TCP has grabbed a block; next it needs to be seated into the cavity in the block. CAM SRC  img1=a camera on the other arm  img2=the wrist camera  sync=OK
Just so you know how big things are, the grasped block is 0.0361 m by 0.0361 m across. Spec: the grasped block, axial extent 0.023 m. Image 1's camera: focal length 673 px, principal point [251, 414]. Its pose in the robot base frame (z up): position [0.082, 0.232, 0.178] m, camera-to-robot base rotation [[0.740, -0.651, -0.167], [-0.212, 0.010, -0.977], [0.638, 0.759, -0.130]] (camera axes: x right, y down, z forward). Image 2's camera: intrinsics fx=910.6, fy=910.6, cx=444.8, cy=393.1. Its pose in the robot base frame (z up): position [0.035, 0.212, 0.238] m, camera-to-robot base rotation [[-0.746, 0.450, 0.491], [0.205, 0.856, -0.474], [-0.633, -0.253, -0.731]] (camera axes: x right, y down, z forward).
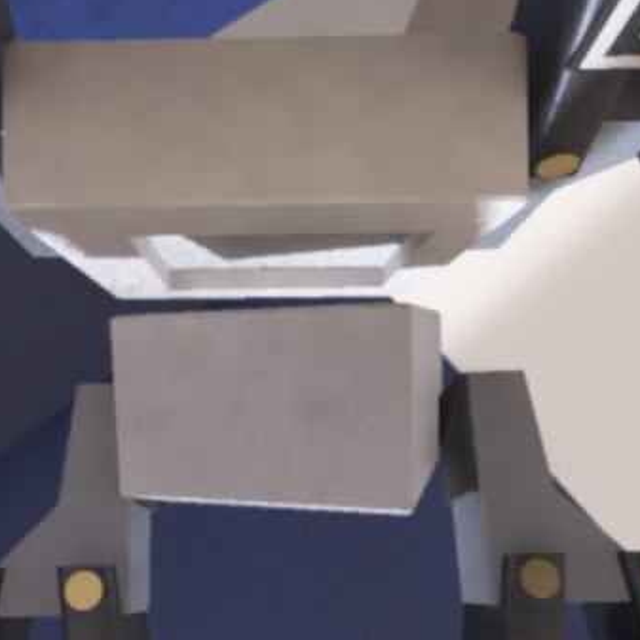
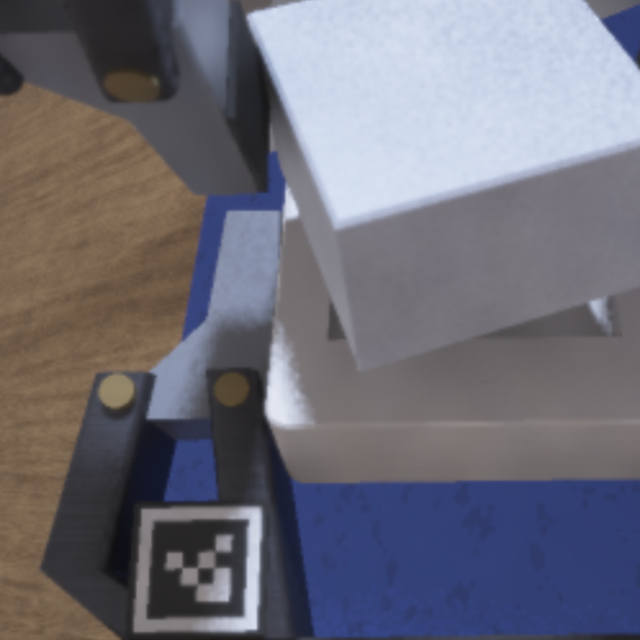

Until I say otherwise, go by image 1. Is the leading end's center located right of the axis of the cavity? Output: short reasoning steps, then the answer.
Leading end at [294, 312], cavity at [277, 266]
Gap along the axis ≈ 7.8 mm
Pushed straight in, it lands at [293, 256]
Its miss has a component of 16.7 px right
Scale that way ≈ 7.02 px/mm
Offset = 16.7 / 7.02 = 2.4 mm
So: yes
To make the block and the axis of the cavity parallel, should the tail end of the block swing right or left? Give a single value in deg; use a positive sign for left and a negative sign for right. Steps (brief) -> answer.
Leading end at [294, 312]
20 mm back along its center line: [298, 455]
If it were straight, that would be at [295, 457]
The difference has a component of 2.9 px right
At about 7.17 px/mm, that's 2.9 / 7.17 = 0.4 mm
Its tail end leans asin(0.4 / 20) = 1° that way, so its leading end points left
So: 1
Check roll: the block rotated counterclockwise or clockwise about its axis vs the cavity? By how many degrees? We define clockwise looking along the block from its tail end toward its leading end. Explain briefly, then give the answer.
Across its leading end, its midline runs from [180, 318] to [424, 306]
Matched to the cavity, that would run from [167, 317] to [422, 308]
So it's rolled about 19° counterclockwise
So: 19° counterclockwise
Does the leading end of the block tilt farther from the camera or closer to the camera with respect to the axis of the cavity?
closer
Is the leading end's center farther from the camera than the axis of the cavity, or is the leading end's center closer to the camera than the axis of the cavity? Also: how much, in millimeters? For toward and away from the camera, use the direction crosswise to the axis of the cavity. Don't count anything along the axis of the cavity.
6.5 mm closer
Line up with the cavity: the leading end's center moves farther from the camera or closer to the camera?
farther
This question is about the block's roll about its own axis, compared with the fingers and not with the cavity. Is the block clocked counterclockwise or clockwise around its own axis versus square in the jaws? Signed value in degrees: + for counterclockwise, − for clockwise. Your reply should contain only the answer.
19
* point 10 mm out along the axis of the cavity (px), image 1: [277, 334]
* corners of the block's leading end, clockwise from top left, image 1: [116, 316], [406, 301], [437, 310], [225, 319]
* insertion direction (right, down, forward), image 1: [-0.01, -1.00, -0.01]
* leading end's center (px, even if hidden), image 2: [456, 223]
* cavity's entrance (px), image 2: [470, 222]
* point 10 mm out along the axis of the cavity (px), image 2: [472, 171]
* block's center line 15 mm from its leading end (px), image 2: [454, 126]
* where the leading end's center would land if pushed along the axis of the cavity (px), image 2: [455, 261]
